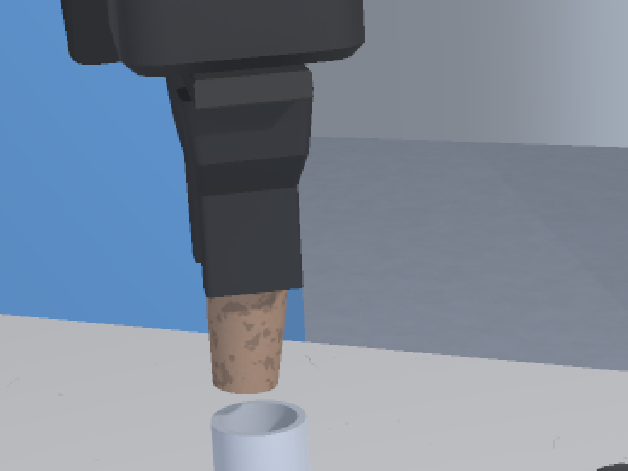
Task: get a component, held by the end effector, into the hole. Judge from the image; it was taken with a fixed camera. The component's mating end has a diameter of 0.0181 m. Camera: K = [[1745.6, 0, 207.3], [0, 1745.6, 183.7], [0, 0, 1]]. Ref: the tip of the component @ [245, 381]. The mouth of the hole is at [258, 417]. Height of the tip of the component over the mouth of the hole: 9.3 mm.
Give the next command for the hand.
Tilt the component's top 4° to the left, pivoting on its bottom. Move the component 2.5 mm to the right. Then push it straight in.
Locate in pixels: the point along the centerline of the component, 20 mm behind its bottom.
[246, 301]
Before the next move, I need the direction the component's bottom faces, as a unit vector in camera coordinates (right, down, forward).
[-0.01, 0.96, 0.27]
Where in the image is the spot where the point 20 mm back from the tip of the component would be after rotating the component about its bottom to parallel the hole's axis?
[239, 300]
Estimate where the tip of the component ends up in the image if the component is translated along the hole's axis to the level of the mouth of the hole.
[247, 418]
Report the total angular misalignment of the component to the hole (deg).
5°
